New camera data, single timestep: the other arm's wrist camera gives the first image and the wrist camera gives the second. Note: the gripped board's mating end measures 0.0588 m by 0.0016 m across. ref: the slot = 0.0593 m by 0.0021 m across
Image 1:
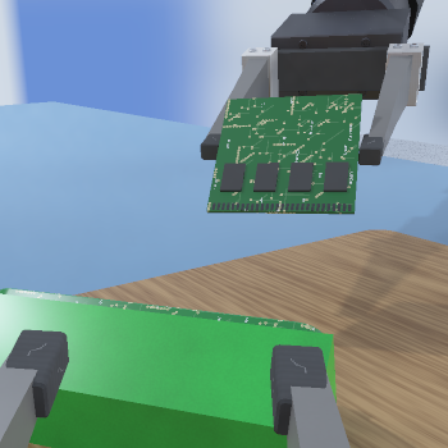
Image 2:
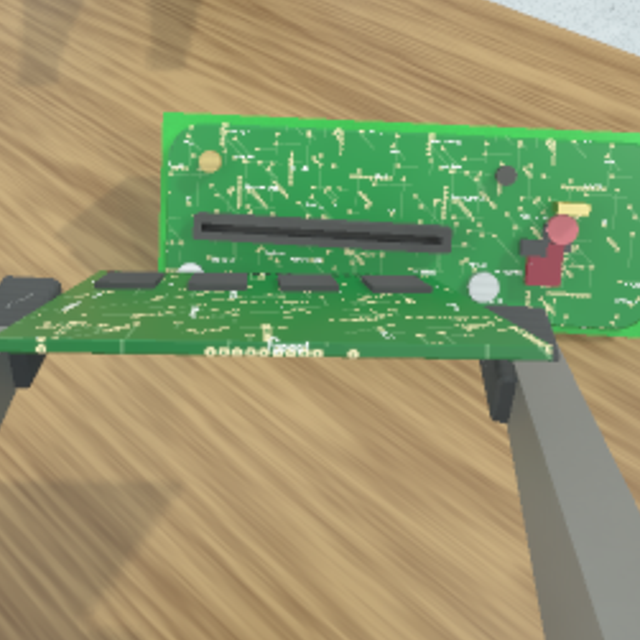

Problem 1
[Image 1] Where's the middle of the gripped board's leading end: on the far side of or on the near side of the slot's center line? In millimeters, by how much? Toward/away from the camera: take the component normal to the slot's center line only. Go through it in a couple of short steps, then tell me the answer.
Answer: Leading end at x=278, y=212, slot at x=220, y=332
Gap along the axis ≈ 59.0 mm
Pushed straight in, it lands at x=245, y=337
Its miss has a component of 1.9 px to the near side
Scale that way ≈ 1.33 px/mm
Offset = 1.9 / 1.33 = 1.4 mm
So: 1.4 mm to the near side
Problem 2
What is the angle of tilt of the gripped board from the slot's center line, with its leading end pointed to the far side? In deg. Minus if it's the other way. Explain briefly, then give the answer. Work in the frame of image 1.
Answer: Leading end at x=278, y=212
50 mm back along its center line: x=290, y=120
If it were straight, that would be at x=300, y=125
The difference has a component of 2.7 px to the near side
At about 1.77 px/mm, that's 2.7 / 1.77 = 1.5 mm
Its back end leans asin(1.5 / 50) = 2° that way, so its leading end points to the far side
So: 2
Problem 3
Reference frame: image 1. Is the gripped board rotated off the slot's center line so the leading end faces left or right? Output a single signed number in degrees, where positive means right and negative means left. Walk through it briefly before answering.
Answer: Leading end at x=278, y=212
50 mm back along its center line: x=290, y=120
If it were straight, that would be at x=300, y=125
The difference has a component of 11.7 px left
At about 2.31 px/mm, that's 11.7 / 2.31 = 5.1 mm
Its back end leans asin(5.1 / 50) = 6° that way, so its leading end points right
So: 6
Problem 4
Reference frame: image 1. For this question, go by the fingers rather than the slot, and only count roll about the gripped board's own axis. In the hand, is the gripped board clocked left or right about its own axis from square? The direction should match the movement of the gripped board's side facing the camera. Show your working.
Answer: Across its leading end, its midline runs from x=208, y=211 to x=352, y=213
Square in the fingers, that would run from x=209, y=213 to x=352, y=211
So it's rolled about 2° right
So: Right
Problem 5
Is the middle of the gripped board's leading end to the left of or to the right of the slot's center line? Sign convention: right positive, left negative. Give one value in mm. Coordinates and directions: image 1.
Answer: 9.2
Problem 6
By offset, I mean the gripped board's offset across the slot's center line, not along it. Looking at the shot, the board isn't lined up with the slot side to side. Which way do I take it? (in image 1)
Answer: Left
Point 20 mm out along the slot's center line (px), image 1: x=233, y=287
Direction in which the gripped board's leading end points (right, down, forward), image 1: [-0.19, 0.87, -0.45]
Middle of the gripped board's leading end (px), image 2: x=263, y=277
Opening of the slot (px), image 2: x=320, y=234
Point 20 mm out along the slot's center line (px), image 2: x=319, y=244
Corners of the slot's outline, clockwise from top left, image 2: x=203, y=223, x=441, y=236, x=440, y=245, x=203, y=231
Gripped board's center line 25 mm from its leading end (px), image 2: x=265, y=296
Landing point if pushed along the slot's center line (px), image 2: x=282, y=236
